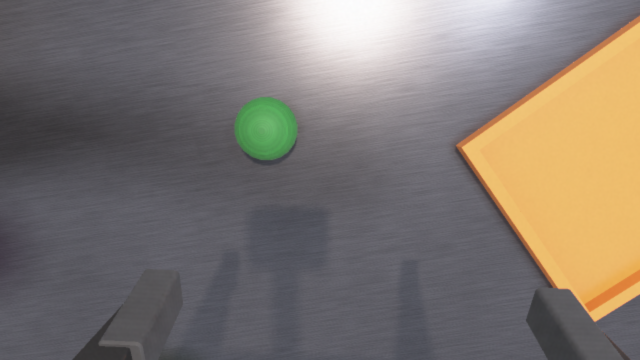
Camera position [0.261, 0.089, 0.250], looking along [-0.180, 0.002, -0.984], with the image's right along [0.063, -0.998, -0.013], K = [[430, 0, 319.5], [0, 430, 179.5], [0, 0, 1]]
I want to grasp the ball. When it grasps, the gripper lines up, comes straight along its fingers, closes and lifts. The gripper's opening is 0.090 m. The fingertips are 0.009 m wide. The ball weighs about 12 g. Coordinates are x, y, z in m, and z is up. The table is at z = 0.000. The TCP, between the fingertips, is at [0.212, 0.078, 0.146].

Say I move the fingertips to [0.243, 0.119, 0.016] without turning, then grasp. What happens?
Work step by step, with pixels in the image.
Open fingertips: [184, 128] and [350, 135]
Their height above the table: 0.016 m
Way in: clear.
The fingers overlap it by 0.017 m from their tips.
Width at the pads: 0.033 m
Once gripped, the pads press on it head-on.
Weight: about 12 g
Center of mass: [266, 128]
The pads can hold that.
Answer: It's held firmly, and lifts cleanly.

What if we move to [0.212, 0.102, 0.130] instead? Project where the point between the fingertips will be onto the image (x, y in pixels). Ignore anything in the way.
[270, 266]

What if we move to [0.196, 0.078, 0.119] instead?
[346, 306]

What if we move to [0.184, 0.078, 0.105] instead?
[341, 318]

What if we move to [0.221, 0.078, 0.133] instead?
[354, 248]
